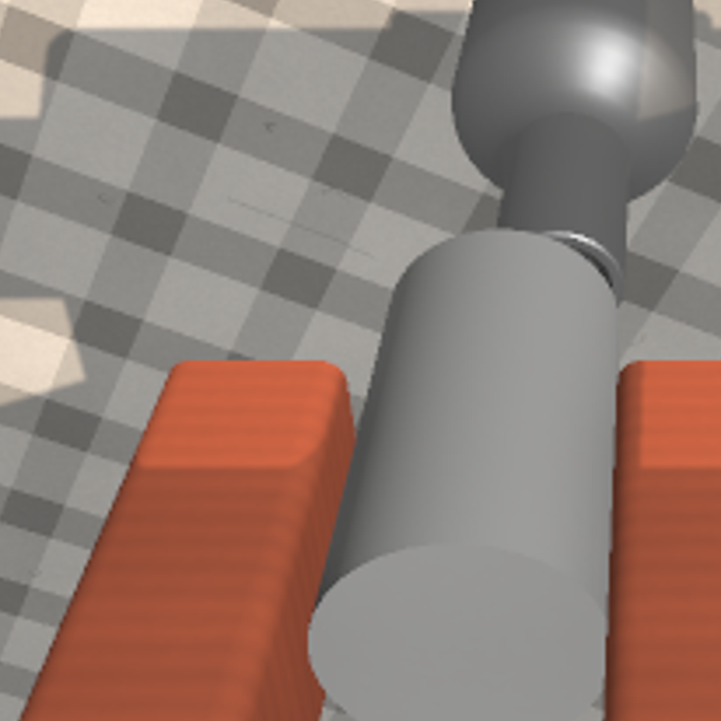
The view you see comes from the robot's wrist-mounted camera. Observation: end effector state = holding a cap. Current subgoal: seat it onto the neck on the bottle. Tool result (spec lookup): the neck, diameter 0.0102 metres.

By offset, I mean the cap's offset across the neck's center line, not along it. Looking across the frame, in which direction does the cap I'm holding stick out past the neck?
To the left.

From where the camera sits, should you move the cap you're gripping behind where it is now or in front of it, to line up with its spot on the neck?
Behind

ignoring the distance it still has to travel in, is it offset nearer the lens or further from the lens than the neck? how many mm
nearer the lens, 7 mm

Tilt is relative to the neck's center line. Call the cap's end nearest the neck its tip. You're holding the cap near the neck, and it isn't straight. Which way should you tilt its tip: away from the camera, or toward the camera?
toward

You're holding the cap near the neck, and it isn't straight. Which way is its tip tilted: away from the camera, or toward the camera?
away
